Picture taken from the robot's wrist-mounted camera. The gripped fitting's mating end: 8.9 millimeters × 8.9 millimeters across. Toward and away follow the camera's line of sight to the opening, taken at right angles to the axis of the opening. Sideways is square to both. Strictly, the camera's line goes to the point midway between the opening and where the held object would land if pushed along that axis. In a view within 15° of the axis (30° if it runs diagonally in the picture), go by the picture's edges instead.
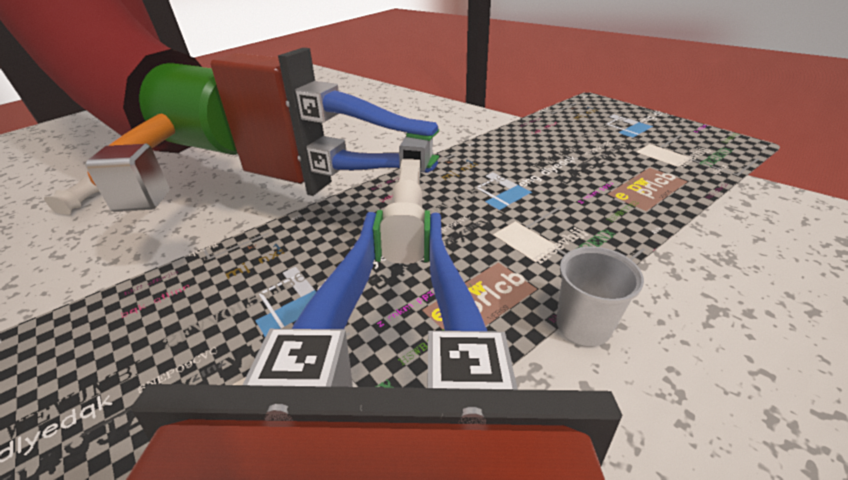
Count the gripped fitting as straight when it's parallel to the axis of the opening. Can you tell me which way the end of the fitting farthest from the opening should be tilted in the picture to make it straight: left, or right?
Left
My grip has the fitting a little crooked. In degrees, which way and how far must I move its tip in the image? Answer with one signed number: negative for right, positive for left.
-7°
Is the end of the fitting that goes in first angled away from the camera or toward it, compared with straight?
away
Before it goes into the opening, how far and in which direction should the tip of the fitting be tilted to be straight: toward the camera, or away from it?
10° toward the camera
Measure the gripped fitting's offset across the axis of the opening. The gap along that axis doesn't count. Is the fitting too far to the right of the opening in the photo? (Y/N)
Y
